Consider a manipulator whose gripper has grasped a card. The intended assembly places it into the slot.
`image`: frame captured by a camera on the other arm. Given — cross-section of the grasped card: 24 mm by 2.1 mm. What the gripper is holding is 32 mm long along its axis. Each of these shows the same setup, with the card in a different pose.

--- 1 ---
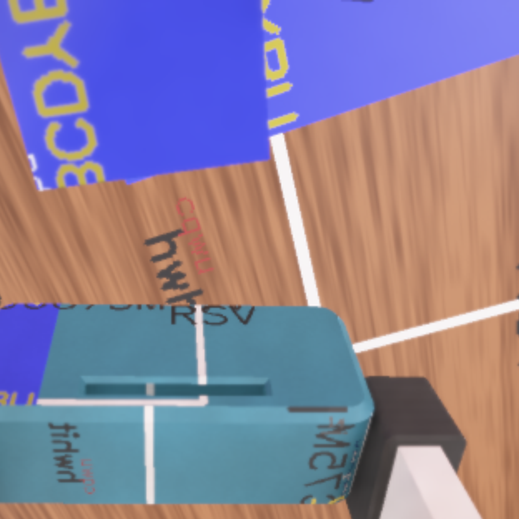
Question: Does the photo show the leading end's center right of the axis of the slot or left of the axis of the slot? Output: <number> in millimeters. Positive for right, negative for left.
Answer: -2.8
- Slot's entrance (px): (175, 385)
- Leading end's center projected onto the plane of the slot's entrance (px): (154, 391)

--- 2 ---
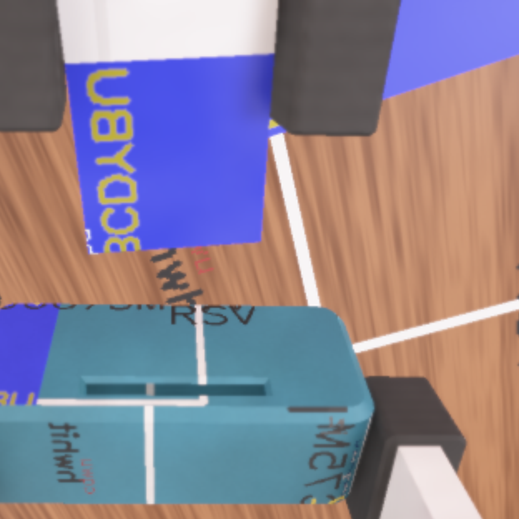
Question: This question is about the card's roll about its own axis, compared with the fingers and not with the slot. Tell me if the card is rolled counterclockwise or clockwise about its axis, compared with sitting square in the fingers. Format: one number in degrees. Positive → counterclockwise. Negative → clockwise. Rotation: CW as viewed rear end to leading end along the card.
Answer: 0
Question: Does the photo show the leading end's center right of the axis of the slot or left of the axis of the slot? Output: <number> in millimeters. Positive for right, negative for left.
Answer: -0.4
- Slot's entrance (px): (175, 385)
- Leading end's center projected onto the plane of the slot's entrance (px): (173, 322)

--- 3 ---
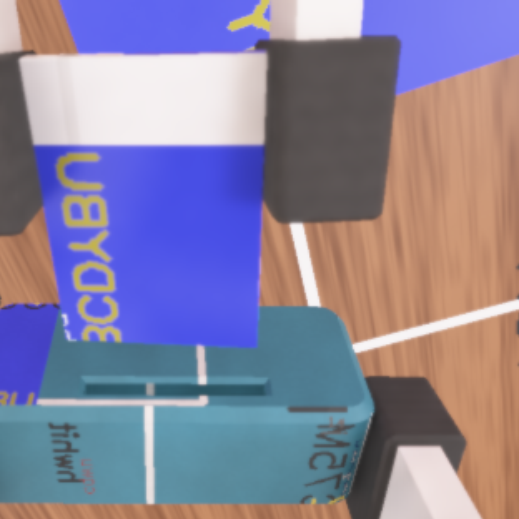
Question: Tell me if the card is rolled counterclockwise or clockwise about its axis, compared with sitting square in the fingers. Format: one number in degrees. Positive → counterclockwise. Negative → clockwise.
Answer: -9
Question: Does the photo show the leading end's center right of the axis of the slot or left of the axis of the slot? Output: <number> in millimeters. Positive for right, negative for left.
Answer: -1.9
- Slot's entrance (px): (175, 385)
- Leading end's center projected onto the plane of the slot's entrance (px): (161, 390)

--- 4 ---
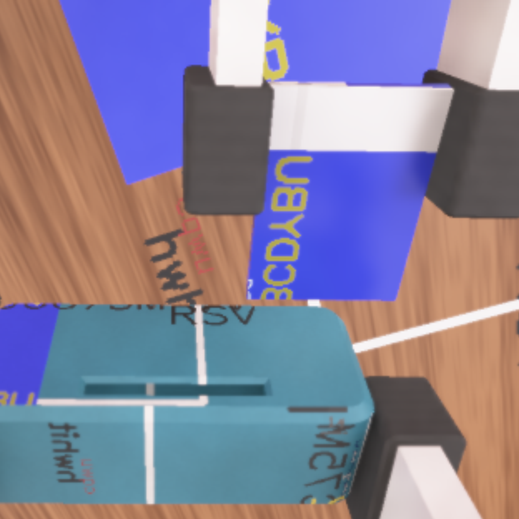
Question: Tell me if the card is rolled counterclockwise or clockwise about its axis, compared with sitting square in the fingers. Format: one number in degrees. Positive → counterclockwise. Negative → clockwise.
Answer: 0
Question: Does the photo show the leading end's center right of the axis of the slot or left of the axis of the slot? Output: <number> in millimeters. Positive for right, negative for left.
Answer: 19.6
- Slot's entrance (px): (175, 385)
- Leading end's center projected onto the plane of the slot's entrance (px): (319, 298)

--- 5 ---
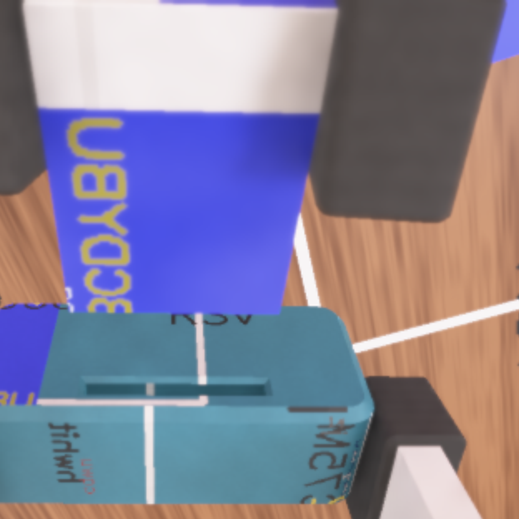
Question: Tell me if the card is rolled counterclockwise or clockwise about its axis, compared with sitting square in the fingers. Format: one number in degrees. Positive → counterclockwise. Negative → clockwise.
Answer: 7
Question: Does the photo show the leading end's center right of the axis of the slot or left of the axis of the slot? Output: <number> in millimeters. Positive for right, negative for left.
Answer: -0.3
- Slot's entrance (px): (175, 385)
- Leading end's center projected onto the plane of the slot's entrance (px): (173, 404)

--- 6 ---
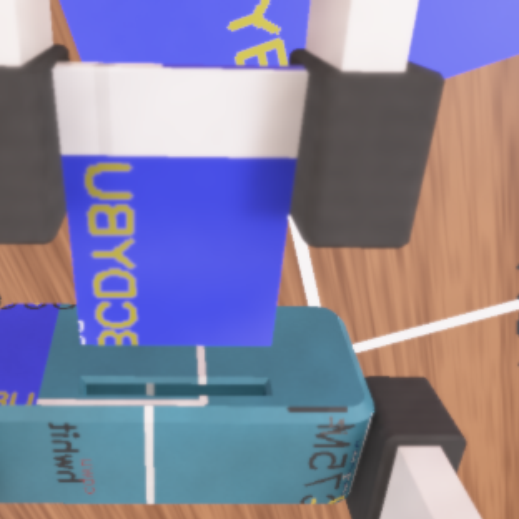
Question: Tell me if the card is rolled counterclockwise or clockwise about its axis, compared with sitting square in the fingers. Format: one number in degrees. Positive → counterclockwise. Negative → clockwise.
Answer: 0
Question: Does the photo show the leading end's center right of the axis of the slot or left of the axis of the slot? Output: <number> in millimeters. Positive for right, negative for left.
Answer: 0.0
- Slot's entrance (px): (175, 385)
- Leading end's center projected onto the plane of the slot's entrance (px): (175, 385)

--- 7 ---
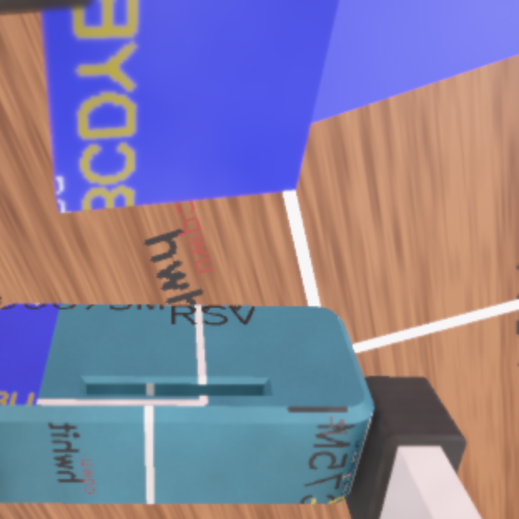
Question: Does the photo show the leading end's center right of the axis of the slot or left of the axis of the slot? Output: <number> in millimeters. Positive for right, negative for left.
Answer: 0.1
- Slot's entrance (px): (175, 385)
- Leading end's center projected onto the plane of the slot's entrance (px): (175, 414)

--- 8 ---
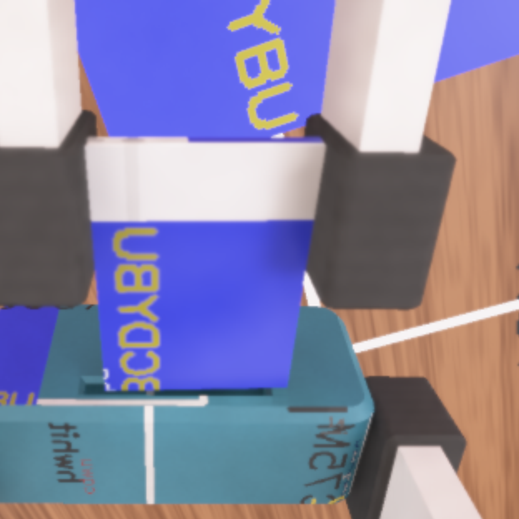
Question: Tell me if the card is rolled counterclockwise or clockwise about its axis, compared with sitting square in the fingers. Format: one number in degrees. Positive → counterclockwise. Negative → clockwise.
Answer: 2
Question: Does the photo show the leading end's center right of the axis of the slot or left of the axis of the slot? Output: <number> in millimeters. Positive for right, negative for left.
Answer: 2.8
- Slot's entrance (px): (175, 385)
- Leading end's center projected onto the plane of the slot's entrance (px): (195, 389)
